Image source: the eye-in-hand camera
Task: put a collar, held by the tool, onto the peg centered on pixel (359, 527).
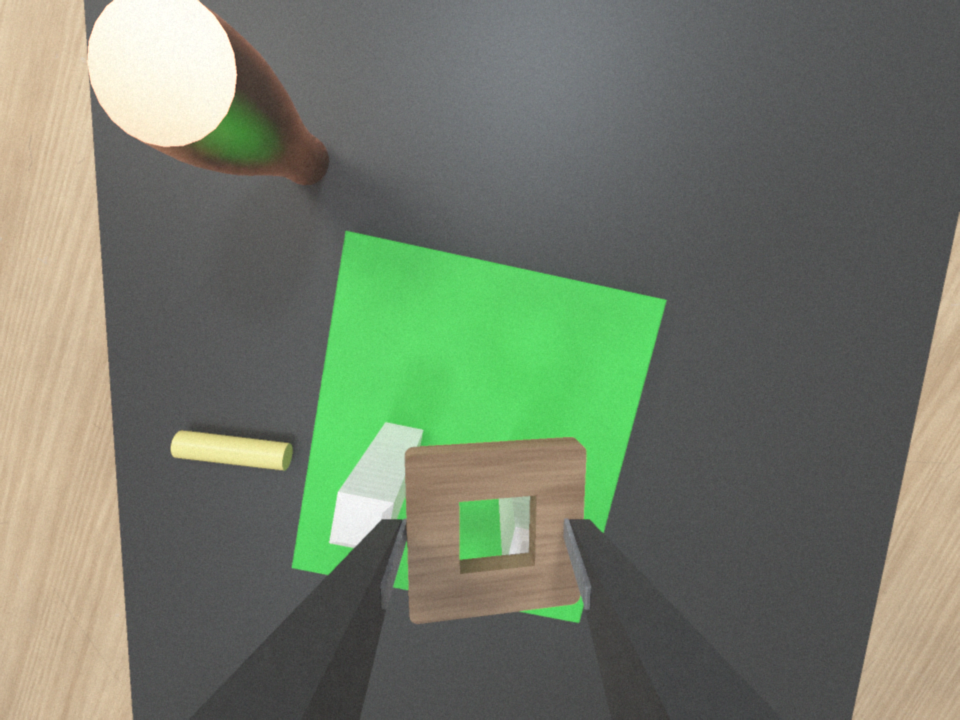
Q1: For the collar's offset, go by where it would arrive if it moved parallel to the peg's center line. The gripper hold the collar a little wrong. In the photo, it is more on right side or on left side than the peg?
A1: Right side

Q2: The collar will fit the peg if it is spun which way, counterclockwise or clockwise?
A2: clockwise

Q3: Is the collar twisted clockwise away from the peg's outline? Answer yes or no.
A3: No

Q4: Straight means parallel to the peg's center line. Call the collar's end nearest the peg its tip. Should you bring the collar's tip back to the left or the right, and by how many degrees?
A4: The right, 11°

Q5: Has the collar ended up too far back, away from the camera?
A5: No

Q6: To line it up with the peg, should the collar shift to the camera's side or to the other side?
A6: the other side

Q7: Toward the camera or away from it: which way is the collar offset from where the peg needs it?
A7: Toward
